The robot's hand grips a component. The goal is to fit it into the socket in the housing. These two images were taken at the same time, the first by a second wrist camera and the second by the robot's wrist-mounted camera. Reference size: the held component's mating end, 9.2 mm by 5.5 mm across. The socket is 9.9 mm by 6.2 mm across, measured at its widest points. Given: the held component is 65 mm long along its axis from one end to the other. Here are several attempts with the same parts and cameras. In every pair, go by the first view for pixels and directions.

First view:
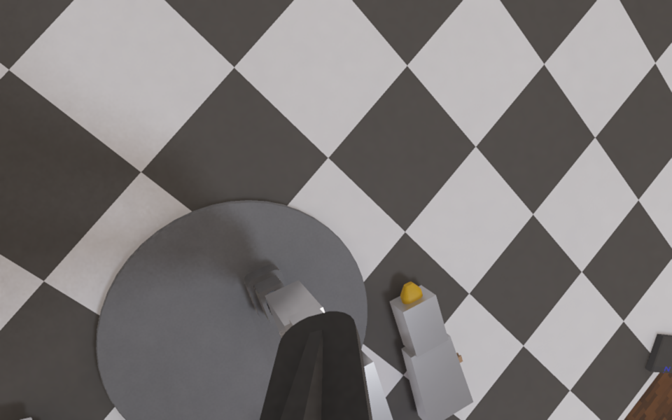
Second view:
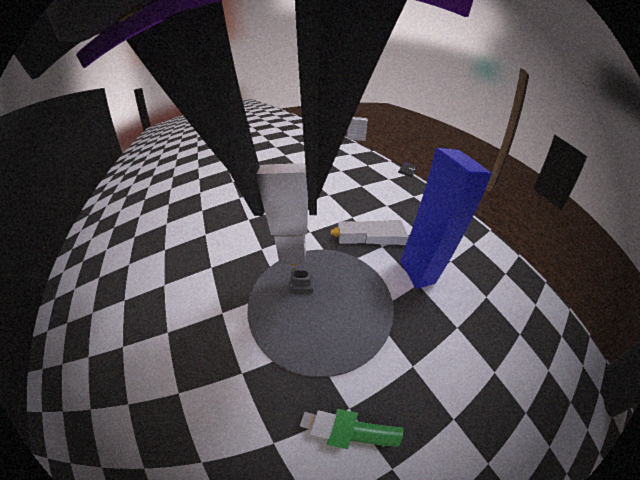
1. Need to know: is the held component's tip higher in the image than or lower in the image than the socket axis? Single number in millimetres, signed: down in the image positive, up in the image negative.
-4.3
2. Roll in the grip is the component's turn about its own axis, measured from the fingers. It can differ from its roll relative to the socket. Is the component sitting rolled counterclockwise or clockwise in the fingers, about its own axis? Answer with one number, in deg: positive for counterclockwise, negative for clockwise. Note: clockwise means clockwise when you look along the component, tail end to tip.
0
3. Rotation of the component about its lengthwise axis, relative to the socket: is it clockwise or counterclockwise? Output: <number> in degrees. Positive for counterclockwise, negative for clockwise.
0
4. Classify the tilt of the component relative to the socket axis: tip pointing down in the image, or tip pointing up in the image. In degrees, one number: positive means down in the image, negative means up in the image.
0
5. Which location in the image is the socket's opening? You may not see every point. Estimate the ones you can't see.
(276, 303)
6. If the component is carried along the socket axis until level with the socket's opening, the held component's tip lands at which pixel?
(277, 291)
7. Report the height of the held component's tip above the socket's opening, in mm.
8.2 mm

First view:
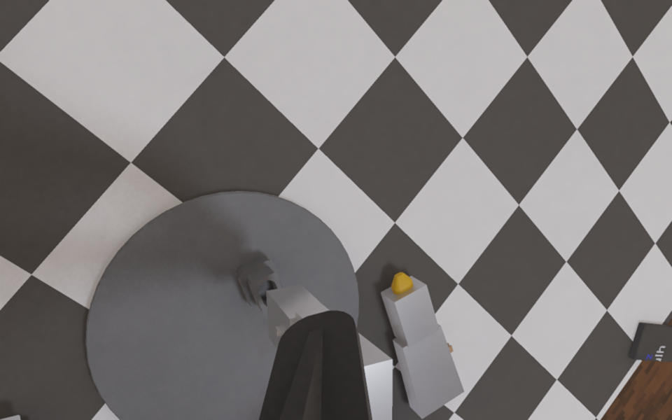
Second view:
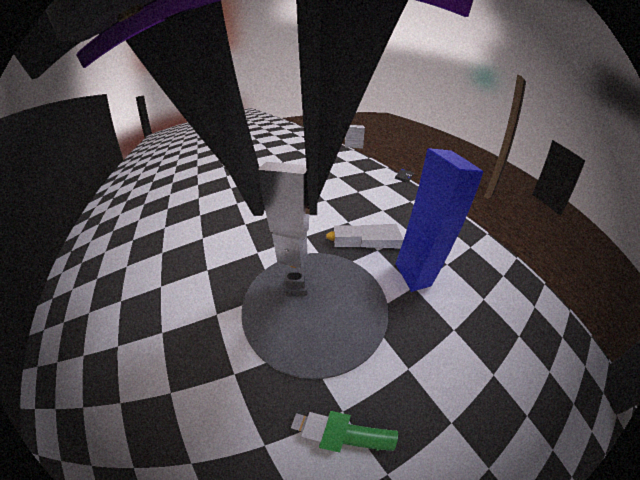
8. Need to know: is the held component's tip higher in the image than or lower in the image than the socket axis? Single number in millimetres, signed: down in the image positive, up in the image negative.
-0.1
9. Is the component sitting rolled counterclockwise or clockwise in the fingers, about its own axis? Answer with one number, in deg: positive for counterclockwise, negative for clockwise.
-17
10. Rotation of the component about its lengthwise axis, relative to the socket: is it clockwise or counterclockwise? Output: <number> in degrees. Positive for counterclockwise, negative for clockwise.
-17
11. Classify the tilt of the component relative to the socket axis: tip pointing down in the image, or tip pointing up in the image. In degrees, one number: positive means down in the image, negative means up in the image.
0
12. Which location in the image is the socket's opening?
(269, 293)
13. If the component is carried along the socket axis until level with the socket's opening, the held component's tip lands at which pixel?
(270, 293)
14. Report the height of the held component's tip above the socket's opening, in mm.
9.2 mm

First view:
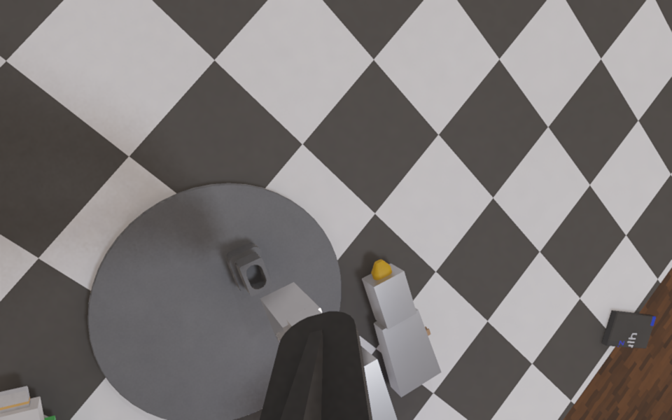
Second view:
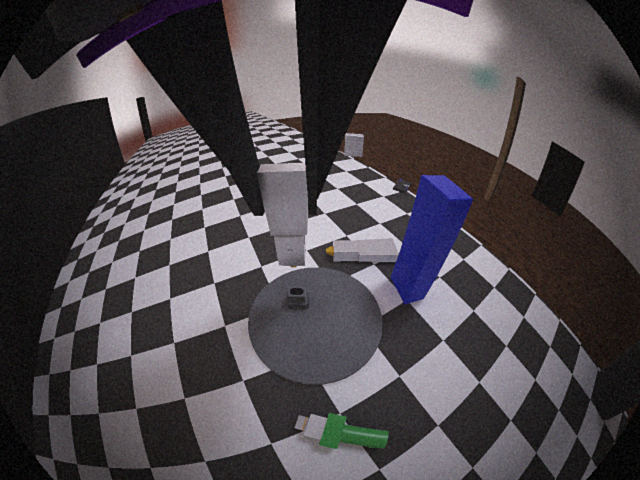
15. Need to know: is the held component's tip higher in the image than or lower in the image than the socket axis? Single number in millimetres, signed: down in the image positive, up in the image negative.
0.0
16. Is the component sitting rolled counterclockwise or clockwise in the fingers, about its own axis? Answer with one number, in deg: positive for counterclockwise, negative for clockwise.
0
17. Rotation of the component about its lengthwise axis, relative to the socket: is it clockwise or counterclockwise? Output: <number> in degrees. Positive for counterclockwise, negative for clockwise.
0
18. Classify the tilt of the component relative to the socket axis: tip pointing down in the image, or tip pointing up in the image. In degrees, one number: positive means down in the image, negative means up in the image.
0
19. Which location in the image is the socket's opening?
(256, 277)
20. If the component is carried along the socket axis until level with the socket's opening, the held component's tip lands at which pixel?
(256, 277)
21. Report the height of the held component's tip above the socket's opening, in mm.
27.0 mm

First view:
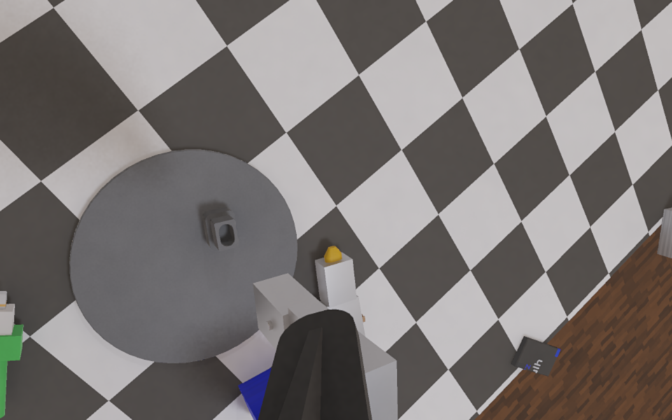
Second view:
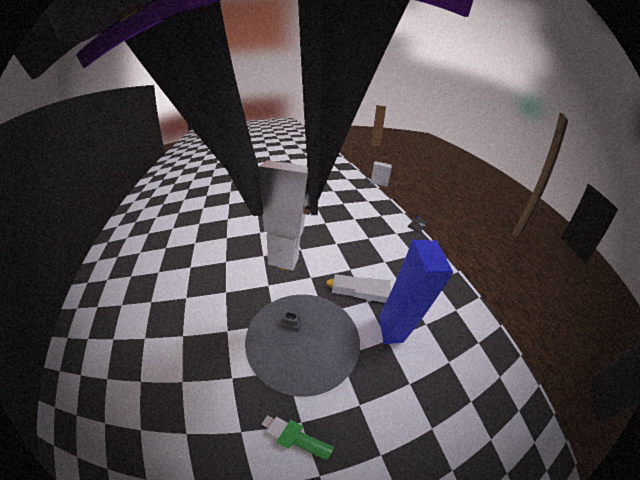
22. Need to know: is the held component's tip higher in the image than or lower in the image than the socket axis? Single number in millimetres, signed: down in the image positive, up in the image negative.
0.4
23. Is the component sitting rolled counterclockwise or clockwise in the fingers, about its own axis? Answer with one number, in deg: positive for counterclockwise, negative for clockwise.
-12
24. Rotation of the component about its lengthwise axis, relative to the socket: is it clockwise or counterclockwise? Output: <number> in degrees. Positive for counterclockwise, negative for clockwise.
-1
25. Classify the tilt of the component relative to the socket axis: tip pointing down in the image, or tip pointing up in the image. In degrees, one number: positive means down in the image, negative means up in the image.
-3
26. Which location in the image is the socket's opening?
(226, 235)
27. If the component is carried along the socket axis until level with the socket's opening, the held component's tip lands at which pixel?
(217, 237)
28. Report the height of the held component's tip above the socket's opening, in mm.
63.2 mm
